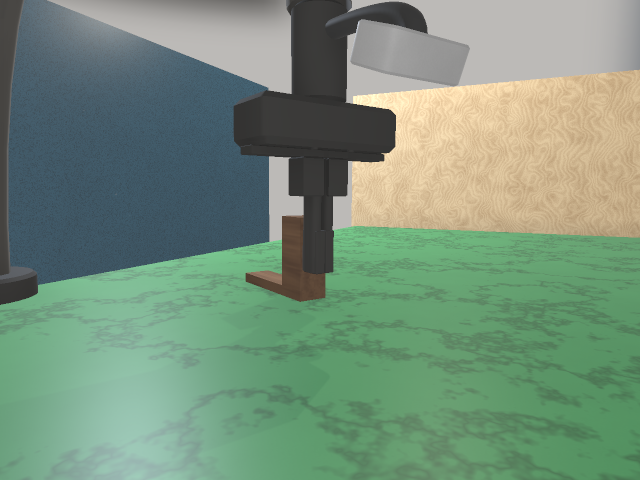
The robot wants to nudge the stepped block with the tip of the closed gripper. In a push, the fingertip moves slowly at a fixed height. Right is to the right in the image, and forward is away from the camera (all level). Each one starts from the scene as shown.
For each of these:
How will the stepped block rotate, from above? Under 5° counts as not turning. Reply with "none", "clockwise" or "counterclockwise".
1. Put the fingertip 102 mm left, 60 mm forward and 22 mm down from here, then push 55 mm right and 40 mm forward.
clockwise
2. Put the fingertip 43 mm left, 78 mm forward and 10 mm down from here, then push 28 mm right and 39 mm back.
none
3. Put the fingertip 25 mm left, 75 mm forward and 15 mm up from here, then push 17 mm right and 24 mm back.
clockwise
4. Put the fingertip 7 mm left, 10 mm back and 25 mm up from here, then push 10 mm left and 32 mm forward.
none
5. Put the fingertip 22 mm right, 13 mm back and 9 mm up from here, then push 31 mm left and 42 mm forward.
none
